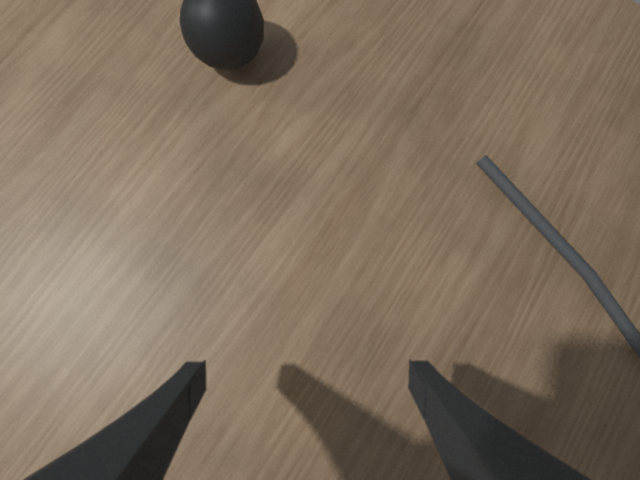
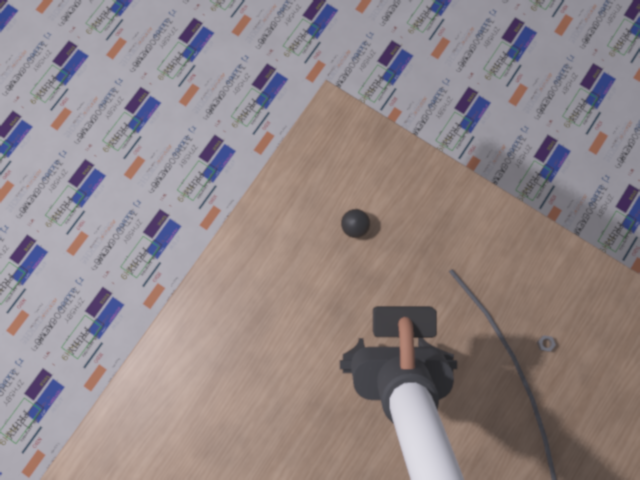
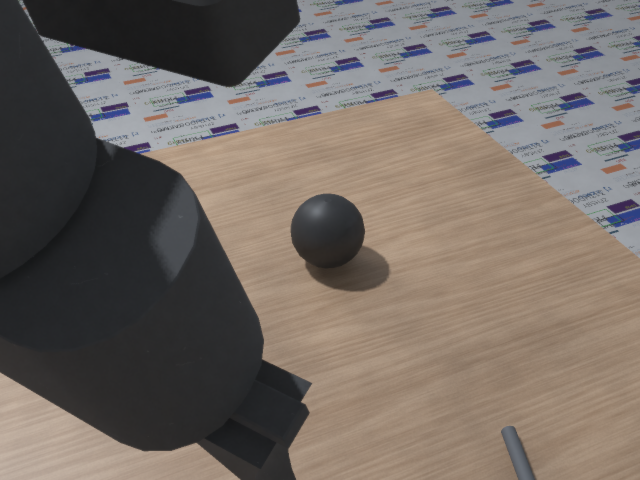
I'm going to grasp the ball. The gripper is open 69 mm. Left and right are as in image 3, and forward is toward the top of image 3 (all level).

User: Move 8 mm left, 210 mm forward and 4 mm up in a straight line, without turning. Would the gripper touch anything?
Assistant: No.
